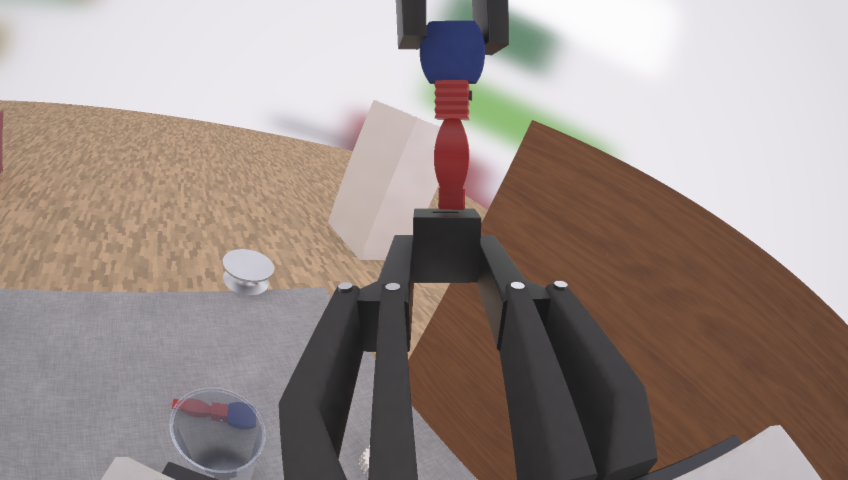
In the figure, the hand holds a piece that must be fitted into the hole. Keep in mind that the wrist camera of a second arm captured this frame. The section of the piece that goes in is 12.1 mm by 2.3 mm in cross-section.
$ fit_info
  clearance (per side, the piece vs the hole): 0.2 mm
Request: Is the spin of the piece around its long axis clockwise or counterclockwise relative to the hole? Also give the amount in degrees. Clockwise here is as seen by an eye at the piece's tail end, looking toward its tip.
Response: clockwise, 10 deg
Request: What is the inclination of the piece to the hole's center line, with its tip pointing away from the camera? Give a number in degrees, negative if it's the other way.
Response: 0
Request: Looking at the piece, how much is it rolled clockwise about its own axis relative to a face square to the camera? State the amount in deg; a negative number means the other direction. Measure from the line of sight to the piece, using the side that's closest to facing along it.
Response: 5
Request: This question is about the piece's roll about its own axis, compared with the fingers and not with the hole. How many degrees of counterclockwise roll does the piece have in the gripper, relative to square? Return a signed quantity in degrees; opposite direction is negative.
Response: -20
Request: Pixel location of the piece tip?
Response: [451, 209]
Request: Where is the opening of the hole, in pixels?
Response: [445, 212]
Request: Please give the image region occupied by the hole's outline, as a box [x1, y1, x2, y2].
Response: [431, 211, 459, 212]
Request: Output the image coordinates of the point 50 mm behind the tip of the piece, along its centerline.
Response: [452, 98]
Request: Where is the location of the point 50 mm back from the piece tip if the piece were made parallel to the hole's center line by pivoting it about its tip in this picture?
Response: [452, 98]
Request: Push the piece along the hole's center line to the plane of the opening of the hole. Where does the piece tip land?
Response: [451, 211]
